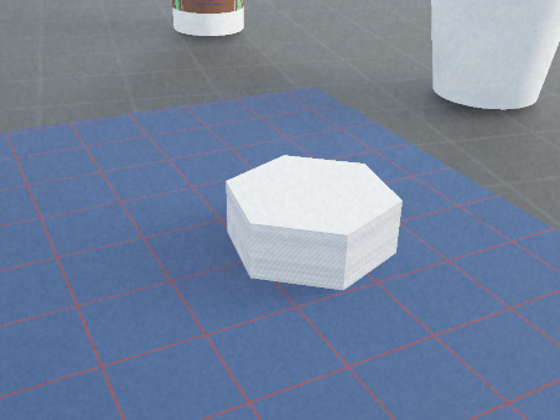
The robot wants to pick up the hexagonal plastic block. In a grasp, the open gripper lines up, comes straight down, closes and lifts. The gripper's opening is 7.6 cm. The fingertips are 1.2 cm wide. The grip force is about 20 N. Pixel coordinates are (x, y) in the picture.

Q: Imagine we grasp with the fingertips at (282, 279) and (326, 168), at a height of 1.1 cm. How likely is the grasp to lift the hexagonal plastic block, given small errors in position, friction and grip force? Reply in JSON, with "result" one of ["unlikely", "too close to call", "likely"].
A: {"result": "likely"}
